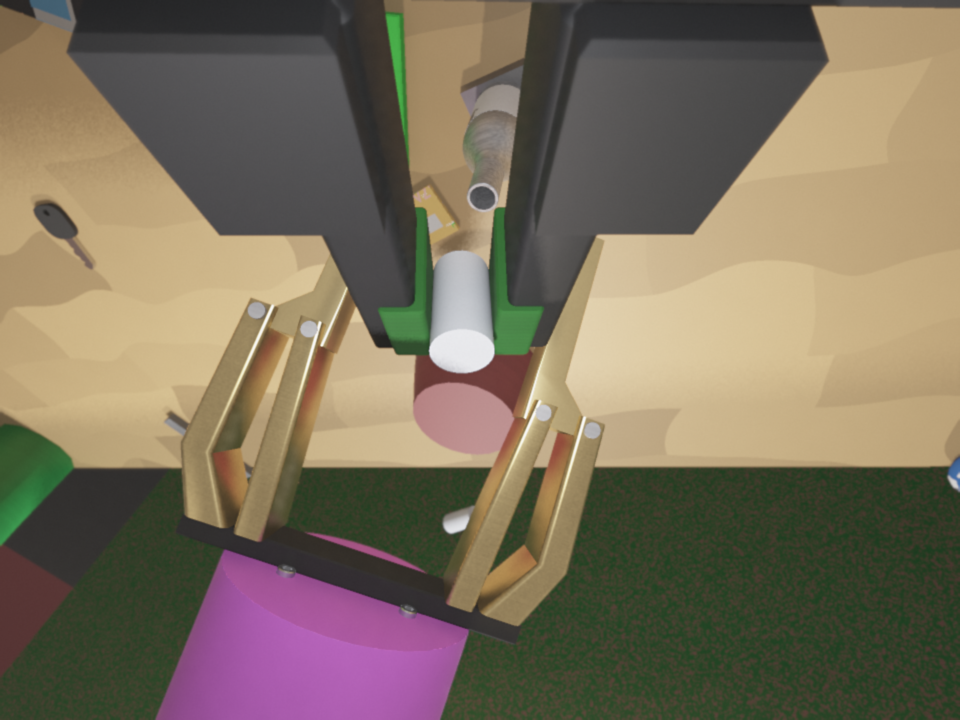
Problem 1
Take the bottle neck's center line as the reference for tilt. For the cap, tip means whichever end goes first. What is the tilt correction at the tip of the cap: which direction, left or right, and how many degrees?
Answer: Right, 9.8°
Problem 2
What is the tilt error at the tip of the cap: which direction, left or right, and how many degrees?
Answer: Left, 9.8°
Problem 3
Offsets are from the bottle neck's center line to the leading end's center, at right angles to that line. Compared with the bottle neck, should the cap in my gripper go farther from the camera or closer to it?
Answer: It should go closer to the camera.
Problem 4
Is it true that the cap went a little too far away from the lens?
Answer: Yes
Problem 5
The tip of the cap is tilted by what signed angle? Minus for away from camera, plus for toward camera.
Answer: -2.9°
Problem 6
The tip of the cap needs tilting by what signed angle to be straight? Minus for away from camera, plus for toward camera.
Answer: +2.9°
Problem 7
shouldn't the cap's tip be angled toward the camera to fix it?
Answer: yes
